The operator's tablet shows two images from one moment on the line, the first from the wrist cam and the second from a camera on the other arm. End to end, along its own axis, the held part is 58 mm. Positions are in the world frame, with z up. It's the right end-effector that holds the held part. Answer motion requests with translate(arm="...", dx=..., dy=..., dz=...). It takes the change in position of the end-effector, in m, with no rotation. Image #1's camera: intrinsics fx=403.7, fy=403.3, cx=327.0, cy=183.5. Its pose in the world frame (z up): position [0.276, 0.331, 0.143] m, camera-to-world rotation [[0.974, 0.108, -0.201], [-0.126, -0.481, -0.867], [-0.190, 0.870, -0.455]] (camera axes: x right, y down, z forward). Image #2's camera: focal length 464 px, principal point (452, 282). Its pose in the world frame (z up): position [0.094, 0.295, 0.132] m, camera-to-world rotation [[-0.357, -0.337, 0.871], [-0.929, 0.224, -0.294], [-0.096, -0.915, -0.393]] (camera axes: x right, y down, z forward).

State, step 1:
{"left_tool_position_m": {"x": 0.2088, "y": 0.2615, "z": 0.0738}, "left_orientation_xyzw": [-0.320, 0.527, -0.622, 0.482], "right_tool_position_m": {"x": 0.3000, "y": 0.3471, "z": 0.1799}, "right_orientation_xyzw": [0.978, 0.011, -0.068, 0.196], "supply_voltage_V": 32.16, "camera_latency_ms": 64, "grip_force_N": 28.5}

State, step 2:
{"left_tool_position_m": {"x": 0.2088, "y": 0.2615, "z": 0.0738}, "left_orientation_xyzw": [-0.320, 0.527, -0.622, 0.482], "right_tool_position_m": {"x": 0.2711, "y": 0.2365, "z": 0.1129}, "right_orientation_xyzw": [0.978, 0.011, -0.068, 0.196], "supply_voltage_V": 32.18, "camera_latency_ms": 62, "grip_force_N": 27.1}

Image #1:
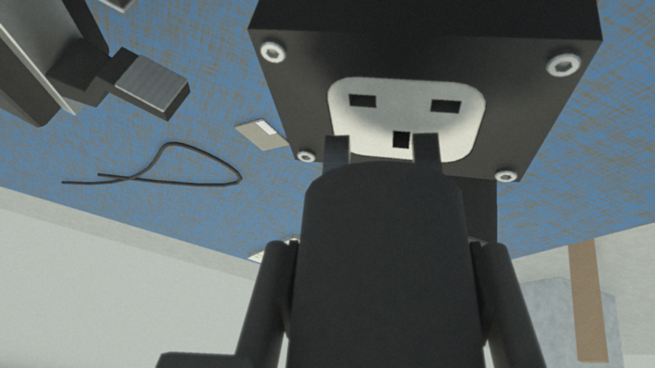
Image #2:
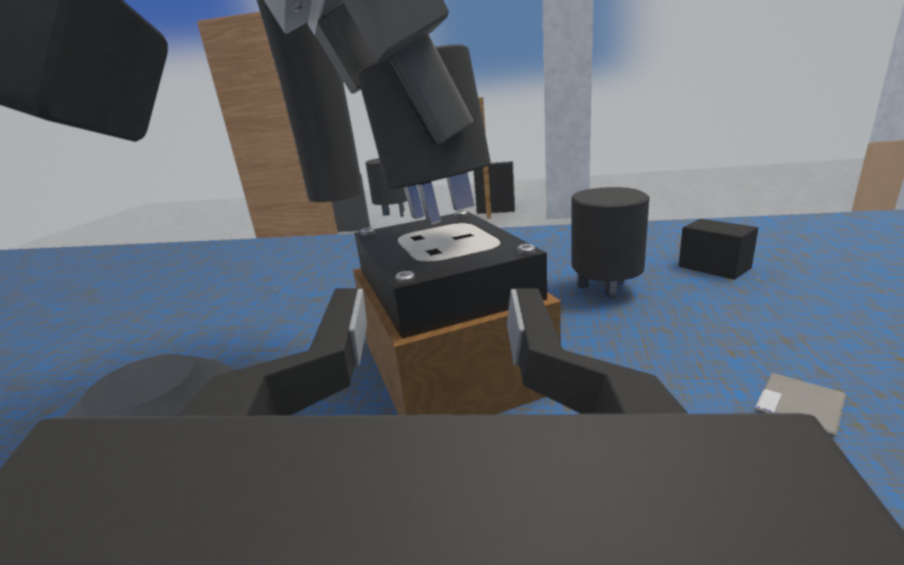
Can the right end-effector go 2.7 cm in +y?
translate(arm="right", dx=0.0000, dy=0.0270, dz=0.0000)
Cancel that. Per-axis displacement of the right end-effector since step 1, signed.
{"x": -0.0289, "y": -0.1106, "z": -0.0670}
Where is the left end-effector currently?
{"x": 0.2088, "y": 0.2615, "z": 0.0738}
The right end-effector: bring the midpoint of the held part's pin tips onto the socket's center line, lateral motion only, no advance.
translate(arm="right", dx=0.0044, dy=0.0001, dz=0.0000)
